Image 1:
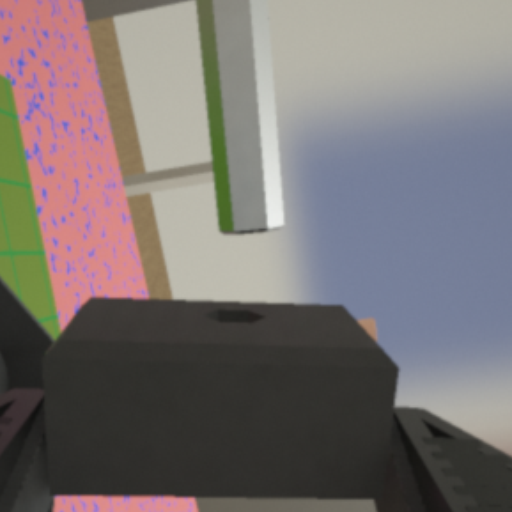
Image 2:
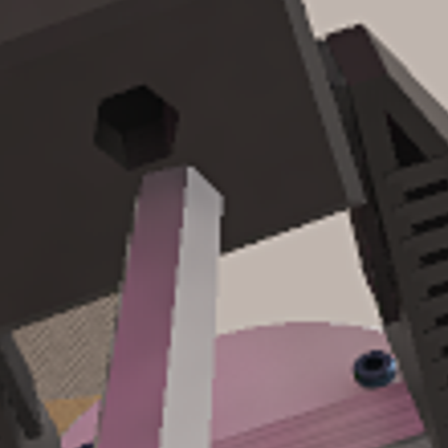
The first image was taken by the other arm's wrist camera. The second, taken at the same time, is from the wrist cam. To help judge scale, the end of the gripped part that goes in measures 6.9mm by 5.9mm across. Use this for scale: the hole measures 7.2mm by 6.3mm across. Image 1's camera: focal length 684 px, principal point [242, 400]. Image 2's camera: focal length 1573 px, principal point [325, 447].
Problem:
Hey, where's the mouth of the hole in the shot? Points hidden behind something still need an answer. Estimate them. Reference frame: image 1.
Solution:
[234, 315]
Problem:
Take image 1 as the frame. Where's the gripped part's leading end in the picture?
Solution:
[251, 232]
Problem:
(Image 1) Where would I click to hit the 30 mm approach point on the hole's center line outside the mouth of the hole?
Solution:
[247, 18]
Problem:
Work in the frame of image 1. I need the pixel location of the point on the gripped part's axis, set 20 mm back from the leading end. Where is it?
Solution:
[233, 20]
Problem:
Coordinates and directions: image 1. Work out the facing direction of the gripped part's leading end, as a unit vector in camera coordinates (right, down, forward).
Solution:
[0.09, 0.95, 0.29]
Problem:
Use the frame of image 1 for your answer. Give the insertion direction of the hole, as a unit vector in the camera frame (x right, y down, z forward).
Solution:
[-0.05, 0.94, 0.34]
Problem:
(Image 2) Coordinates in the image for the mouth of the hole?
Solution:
[136, 128]
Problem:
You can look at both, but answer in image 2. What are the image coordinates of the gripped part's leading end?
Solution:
[177, 204]
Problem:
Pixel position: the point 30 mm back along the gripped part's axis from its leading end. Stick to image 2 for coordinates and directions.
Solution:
[154, 406]
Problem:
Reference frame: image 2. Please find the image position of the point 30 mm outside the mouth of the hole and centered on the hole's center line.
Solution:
[176, 302]
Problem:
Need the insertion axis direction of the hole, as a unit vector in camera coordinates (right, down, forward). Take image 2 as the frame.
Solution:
[-0.18, -0.53, 0.83]
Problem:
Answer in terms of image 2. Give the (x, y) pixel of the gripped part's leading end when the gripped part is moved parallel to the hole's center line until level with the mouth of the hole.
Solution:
[164, 155]
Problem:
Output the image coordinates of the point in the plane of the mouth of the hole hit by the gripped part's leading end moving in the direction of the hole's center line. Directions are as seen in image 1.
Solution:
[247, 322]
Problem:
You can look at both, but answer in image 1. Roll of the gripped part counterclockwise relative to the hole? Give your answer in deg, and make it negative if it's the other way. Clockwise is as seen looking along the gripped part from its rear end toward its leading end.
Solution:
-4
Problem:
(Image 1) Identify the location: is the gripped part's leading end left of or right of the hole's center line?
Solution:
Right
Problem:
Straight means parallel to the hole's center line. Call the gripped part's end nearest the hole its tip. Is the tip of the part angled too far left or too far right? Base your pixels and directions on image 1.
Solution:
Too far right
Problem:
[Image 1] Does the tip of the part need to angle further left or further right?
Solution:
Further left
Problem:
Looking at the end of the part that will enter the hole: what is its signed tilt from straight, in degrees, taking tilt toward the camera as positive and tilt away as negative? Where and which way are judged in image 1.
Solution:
3°
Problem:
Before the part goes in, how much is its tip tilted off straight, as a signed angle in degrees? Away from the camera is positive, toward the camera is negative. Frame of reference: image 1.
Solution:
-3°
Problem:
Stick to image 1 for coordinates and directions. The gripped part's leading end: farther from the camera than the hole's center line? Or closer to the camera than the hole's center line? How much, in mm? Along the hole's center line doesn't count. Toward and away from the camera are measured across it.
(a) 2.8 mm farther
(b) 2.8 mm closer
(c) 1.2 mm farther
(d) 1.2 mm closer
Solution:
b
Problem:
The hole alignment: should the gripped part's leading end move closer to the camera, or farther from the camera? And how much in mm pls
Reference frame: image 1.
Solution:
Farther, 2.8 mm
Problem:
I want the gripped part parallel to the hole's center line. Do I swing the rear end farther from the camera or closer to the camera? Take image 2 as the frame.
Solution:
Farther
